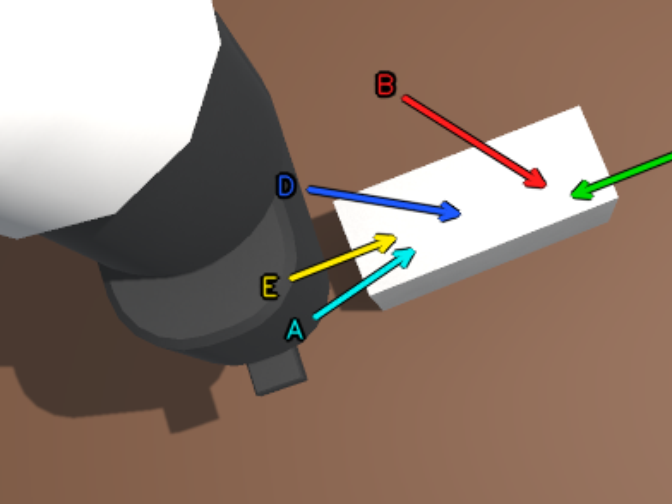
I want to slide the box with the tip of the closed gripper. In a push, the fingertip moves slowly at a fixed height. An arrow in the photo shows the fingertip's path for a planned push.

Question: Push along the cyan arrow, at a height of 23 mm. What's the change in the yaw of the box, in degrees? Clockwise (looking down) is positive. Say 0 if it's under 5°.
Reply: 0
